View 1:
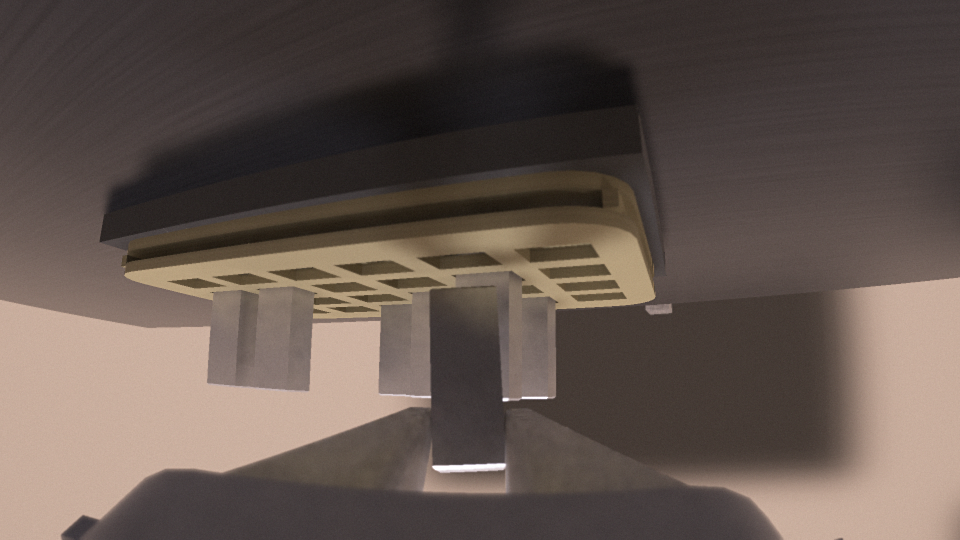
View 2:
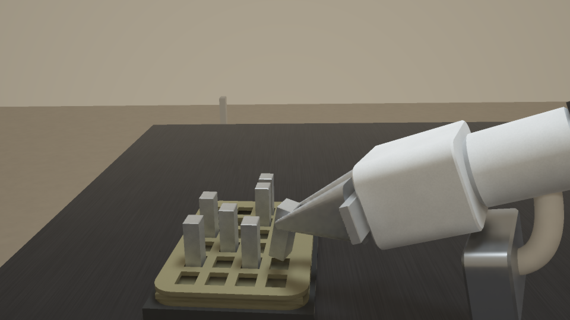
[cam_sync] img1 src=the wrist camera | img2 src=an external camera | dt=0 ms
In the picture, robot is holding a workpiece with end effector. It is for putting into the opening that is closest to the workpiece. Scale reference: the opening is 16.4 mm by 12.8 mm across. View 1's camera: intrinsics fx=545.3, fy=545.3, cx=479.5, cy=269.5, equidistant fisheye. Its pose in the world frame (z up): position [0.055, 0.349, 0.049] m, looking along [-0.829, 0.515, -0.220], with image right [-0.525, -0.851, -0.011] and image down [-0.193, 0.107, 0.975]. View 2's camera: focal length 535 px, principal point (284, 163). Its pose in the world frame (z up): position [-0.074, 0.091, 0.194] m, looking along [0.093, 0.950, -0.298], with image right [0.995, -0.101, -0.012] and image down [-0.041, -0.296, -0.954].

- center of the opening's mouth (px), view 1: (460, 261)
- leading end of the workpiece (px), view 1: (464, 295)
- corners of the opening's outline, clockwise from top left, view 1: (415, 257), (483, 251), (503, 264), (439, 269)
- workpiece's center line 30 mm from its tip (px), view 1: (469, 428)
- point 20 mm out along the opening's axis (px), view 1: (458, 348)
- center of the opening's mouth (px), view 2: (279, 263)
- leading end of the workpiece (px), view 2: (280, 253)
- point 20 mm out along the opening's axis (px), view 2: (279, 236)
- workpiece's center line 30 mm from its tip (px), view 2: (287, 216)
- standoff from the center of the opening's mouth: 0.0082 m
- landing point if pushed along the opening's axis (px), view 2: (280, 264)
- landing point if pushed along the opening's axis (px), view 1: (464, 260)
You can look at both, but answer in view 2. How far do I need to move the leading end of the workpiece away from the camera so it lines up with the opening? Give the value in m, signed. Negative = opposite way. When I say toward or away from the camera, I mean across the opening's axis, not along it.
+0.0014
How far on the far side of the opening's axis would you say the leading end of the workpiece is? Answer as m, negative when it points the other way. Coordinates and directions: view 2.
-0.0014
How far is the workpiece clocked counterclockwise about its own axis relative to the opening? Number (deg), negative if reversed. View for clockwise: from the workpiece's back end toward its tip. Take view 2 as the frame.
-20
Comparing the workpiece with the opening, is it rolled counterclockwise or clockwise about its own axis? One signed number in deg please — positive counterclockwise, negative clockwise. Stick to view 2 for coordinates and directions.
-20
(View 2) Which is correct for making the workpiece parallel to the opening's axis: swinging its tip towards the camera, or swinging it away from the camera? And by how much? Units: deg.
towards, 8°
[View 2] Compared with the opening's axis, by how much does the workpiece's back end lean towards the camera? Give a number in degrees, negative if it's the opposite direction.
+8
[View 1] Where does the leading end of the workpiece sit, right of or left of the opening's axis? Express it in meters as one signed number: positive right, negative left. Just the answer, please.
+0.0010
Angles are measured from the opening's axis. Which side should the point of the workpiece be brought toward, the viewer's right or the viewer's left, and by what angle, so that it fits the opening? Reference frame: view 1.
The viewer's right, 3°
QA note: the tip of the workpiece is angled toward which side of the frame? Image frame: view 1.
Left
